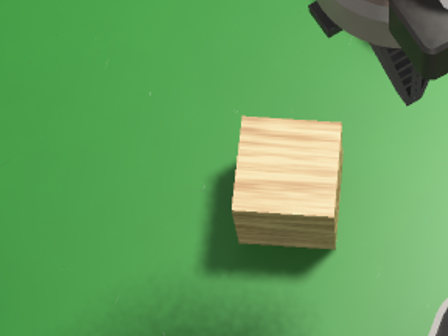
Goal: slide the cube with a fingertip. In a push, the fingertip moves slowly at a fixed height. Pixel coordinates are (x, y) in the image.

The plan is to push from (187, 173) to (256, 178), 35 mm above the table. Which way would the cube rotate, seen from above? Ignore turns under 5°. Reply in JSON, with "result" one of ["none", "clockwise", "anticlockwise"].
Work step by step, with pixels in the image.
In the image, it goes mostly right.
The center of mass is at (289, 183).
The push's line passes through the center of mass.
Pushing right, through the center of mass, slides it with almost no turn.
Answer: {"result": "none"}
